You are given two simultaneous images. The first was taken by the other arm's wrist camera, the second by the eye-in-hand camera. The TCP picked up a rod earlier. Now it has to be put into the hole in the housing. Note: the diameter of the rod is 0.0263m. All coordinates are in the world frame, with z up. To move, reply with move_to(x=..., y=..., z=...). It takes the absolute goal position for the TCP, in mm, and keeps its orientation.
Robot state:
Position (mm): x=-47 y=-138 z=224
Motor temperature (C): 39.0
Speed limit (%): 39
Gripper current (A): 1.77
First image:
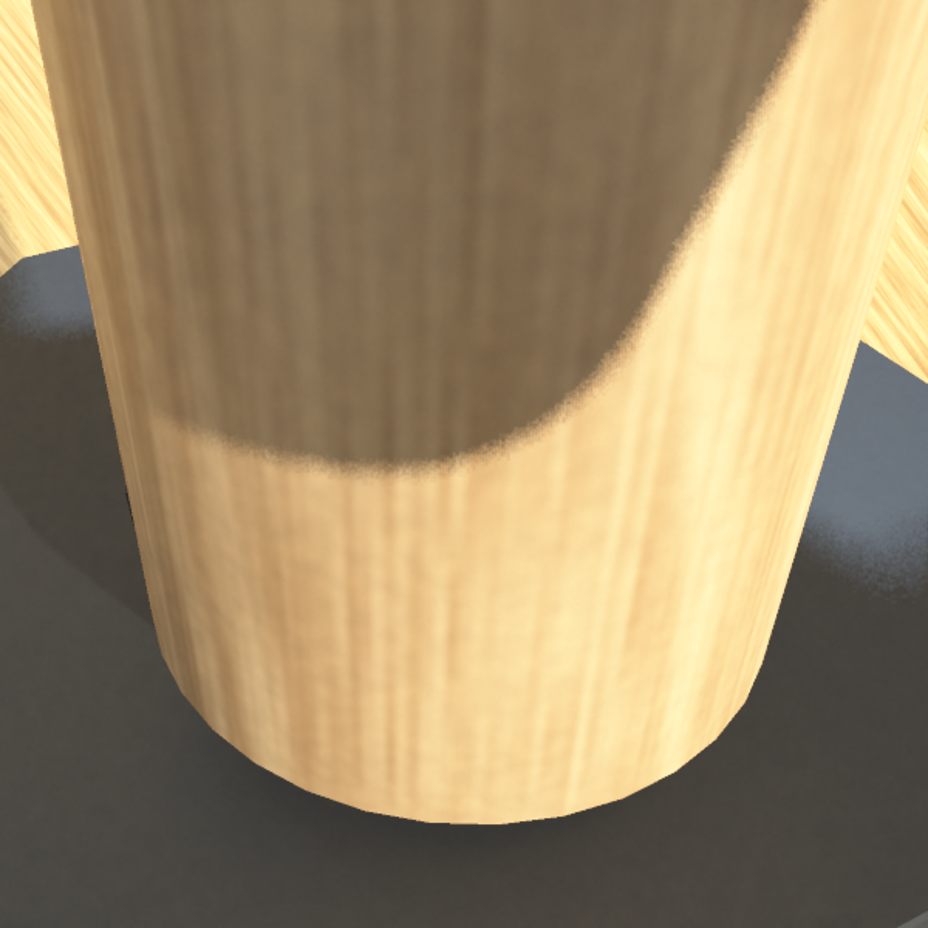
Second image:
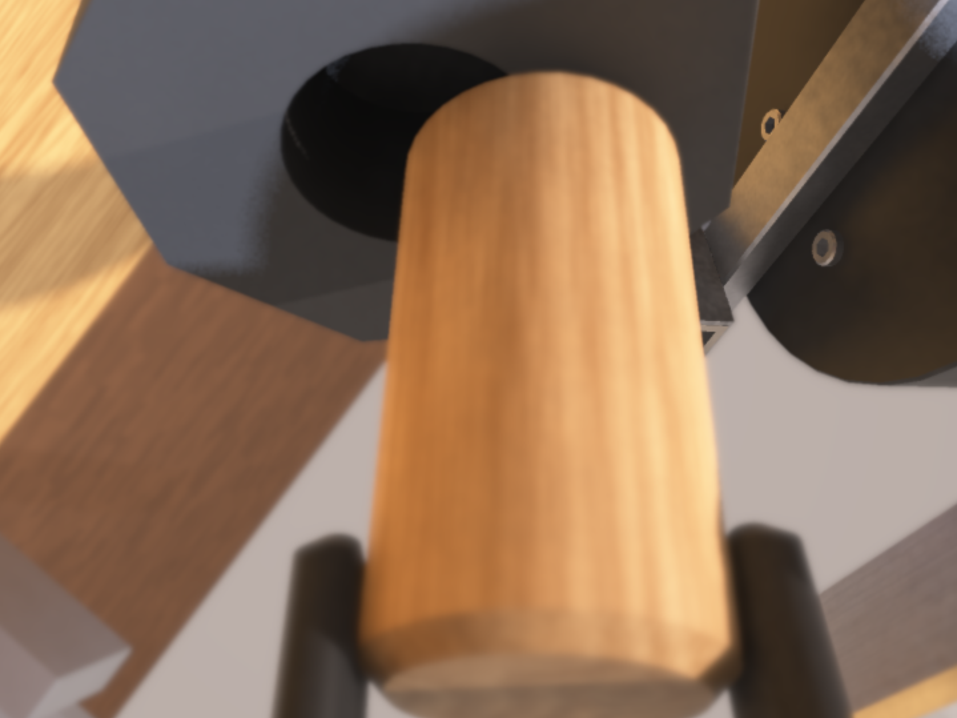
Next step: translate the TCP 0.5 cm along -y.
move_to(x=-47, y=-143, z=224)
